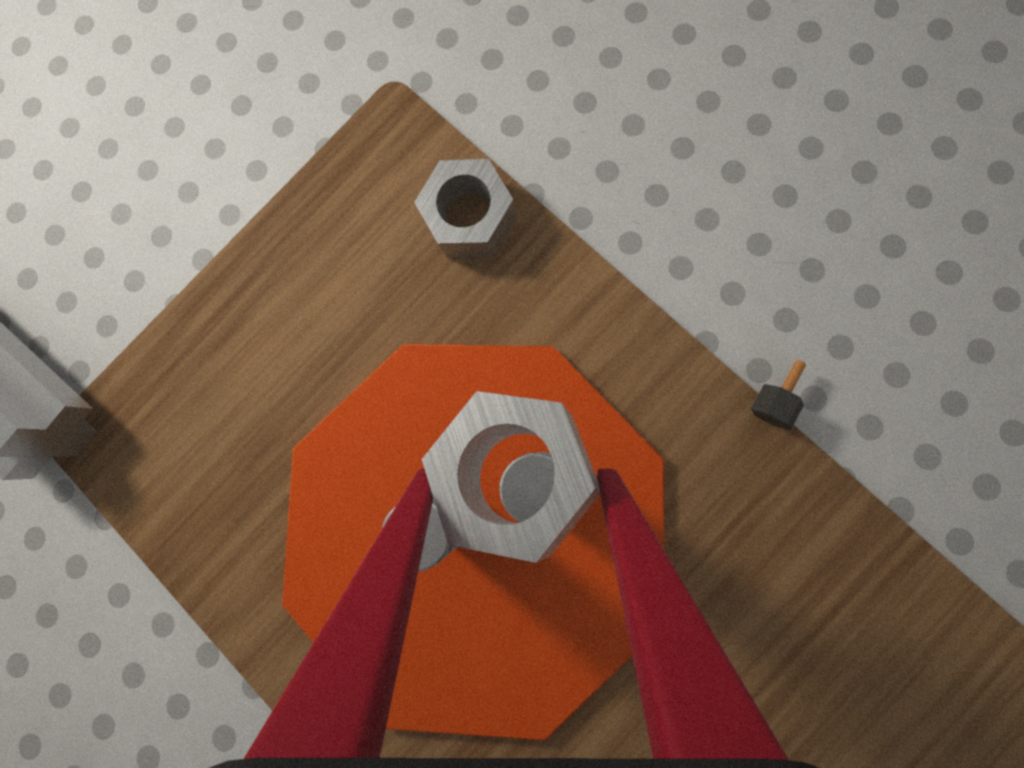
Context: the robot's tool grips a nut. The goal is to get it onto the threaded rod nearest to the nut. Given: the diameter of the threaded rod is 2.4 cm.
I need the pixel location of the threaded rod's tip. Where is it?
(534, 489)

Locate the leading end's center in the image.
(522, 477)

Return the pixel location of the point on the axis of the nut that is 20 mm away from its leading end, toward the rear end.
(505, 473)

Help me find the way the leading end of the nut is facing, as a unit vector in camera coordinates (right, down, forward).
[0.22, 0.21, 0.95]

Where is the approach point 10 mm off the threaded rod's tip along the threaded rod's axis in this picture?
(532, 491)

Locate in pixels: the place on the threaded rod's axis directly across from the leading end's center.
(529, 496)

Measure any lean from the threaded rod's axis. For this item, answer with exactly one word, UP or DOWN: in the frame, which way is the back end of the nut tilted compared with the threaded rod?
UP

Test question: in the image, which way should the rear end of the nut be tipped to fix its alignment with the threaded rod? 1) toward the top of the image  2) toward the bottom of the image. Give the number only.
2

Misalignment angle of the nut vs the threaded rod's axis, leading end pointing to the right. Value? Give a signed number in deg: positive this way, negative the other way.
+8

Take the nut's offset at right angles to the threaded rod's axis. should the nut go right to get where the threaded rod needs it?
yes

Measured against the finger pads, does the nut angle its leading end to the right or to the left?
right

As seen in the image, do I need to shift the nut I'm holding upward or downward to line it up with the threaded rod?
downward
